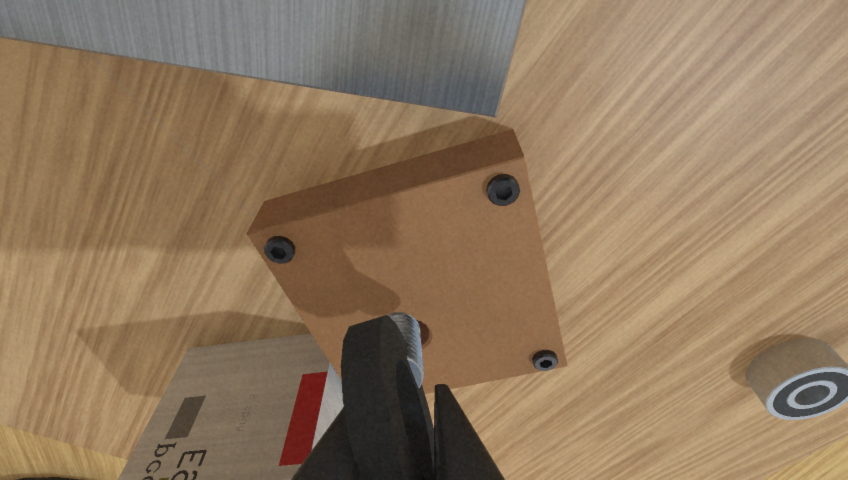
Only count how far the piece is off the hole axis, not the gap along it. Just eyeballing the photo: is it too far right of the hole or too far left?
It's too far left.
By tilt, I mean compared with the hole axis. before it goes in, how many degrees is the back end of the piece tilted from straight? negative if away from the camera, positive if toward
+15.7°
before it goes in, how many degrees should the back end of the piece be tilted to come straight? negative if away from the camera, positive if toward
-15.7°
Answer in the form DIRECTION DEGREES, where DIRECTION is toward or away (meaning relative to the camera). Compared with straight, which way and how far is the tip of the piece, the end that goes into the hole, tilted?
away 15.7
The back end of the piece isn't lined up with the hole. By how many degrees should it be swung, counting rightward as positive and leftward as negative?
-1.6°
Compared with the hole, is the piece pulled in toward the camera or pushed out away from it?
Pulled in
